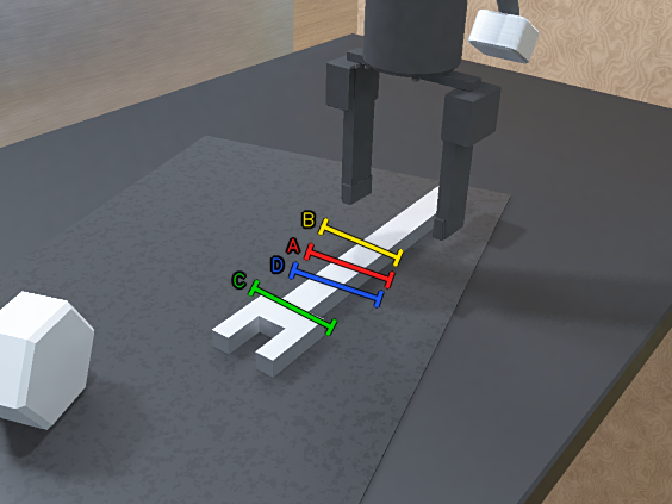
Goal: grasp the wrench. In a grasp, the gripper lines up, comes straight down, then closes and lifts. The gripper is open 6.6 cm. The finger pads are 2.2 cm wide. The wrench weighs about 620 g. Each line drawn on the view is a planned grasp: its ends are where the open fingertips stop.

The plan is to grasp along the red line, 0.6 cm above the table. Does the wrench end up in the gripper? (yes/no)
yes
